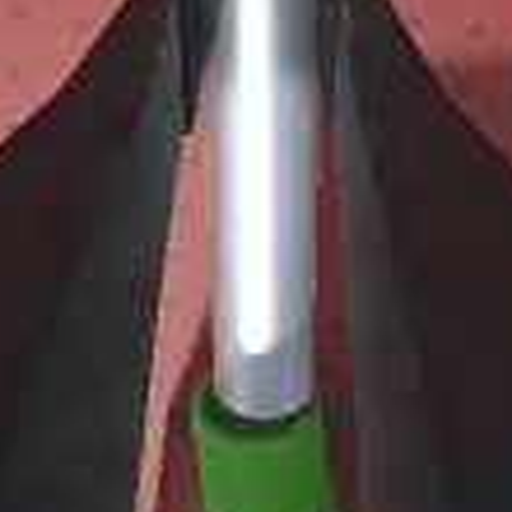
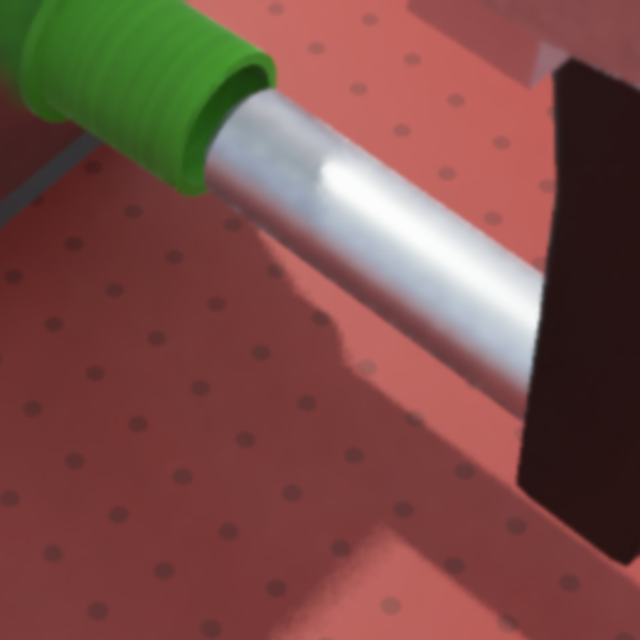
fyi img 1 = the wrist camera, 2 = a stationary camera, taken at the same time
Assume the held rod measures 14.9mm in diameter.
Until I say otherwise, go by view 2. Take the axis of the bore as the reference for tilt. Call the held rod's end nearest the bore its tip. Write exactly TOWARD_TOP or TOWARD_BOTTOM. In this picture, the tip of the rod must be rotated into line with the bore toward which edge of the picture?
TOWARD_BOTTOM

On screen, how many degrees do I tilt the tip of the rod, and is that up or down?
2°, down

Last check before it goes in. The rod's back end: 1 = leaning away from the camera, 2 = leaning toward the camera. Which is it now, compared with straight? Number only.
2

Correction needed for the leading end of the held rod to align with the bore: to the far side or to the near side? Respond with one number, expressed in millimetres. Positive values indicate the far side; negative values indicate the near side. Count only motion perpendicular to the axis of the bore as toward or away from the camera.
1.9

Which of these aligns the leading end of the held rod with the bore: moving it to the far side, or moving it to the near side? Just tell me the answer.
Far side
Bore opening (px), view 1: [255, 400]
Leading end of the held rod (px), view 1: [264, 392]
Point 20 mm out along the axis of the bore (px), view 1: [247, 302]
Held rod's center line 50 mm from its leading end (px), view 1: [261, 109]
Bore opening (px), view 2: [225, 125]
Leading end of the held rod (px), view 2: [236, 136]
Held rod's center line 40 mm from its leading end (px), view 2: [483, 313]
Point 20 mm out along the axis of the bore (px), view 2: [348, 205]
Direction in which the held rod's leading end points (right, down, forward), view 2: [-0.69, -0.61, 0.38]
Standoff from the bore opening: 2.9 mm
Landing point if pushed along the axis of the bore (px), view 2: [218, 125]
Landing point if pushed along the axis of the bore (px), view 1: [265, 405]
